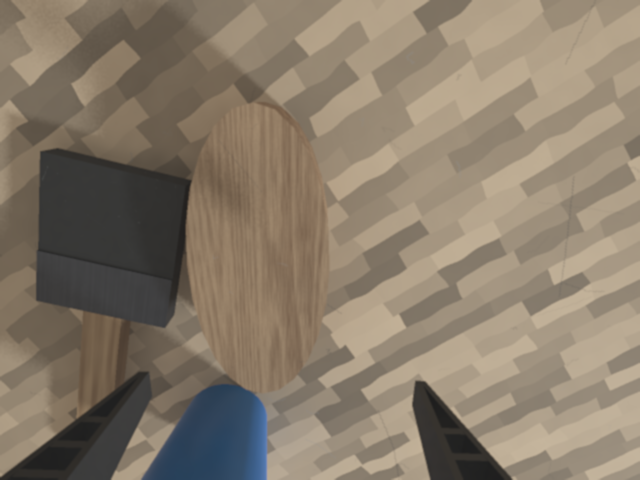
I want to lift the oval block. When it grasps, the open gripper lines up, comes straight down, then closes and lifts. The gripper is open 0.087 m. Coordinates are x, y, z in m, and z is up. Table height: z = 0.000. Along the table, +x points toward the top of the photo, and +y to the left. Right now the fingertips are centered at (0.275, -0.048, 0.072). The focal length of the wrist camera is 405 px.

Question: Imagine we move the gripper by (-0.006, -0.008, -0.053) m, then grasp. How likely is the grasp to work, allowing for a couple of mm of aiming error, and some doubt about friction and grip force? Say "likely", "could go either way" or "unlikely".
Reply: unlikely

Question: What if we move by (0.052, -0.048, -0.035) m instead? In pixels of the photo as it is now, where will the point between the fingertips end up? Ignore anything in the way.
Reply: (417, 208)

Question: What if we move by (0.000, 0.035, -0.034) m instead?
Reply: (206, 331)

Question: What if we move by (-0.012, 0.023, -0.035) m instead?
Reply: (237, 355)
